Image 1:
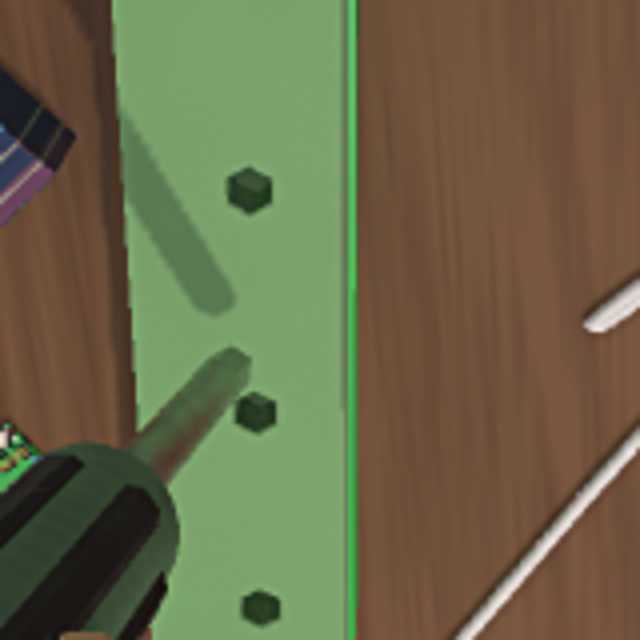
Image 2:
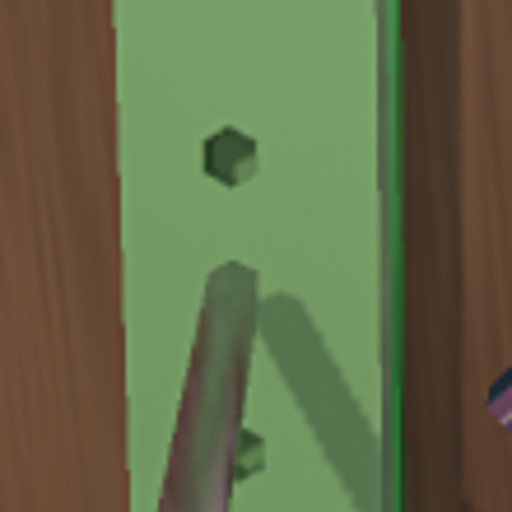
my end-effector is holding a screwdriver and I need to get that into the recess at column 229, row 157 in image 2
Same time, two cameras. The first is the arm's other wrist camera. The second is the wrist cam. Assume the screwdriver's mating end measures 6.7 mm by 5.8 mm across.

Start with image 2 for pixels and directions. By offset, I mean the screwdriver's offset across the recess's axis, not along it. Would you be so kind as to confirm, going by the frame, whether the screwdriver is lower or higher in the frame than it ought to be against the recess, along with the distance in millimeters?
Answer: Lower, 14.4 mm
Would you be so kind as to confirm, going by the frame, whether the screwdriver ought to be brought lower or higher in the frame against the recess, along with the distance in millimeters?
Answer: Higher, 14.4 mm
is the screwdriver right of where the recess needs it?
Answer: yes
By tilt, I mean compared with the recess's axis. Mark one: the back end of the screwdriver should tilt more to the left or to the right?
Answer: left
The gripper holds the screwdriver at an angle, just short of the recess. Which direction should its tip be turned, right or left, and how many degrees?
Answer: Right, 4 degrees
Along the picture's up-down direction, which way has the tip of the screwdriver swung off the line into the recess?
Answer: Upward
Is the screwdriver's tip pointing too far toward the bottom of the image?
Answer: No
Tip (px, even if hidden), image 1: (231, 367)
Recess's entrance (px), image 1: (255, 413)
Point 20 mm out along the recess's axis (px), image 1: (239, 490)
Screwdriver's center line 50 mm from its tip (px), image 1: (144, 469)
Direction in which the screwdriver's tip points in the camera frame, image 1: [0.12, -0.10, 0.99]
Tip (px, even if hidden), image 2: (234, 283)
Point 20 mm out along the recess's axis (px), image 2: (199, 168)
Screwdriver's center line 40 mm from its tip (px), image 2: (203, 452)
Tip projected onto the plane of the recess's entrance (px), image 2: (248, 272)
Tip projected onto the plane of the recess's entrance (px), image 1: (240, 331)
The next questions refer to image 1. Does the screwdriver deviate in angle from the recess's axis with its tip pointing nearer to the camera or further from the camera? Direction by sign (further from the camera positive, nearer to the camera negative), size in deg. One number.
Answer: 17
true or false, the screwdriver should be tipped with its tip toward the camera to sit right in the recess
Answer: true
